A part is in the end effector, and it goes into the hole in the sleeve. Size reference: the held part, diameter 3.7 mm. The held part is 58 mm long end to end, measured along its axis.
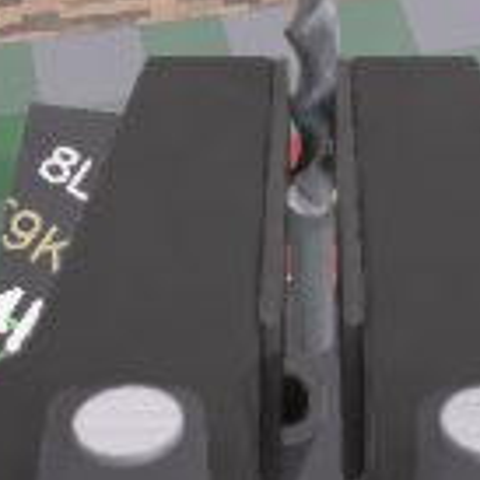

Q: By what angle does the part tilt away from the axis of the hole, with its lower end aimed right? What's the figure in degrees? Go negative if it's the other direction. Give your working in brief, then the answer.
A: Lower end at (311, 337)
30 mm back along its center line: (311, 164)
If it were straight, that would be at (375, 167)
The difference has a component of 61.1 px left
At about 13.37 px/mm, that's 61.1 / 13.37 = 4.6 mm
Its upper end leans asin(4.6 / 30) = 9° that way, so its lower end points right
So: +9
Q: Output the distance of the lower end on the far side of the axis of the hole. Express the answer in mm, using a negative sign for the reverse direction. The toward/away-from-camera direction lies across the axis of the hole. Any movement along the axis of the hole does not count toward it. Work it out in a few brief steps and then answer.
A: Lower end at (311, 337), hole at (283, 397)
Gap along the axis ≈ 8.5 mm
Pushed straight in, it lands at (296, 376)
Its miss has a component of 23.9 px to the far side
Scale that way ≈ 10.38 px/mm
Offset = 23.9 / 10.38 = 2.3 mm
So: +2.3
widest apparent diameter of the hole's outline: 54 px
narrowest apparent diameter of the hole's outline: 50 px
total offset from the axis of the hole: 2.3 mm
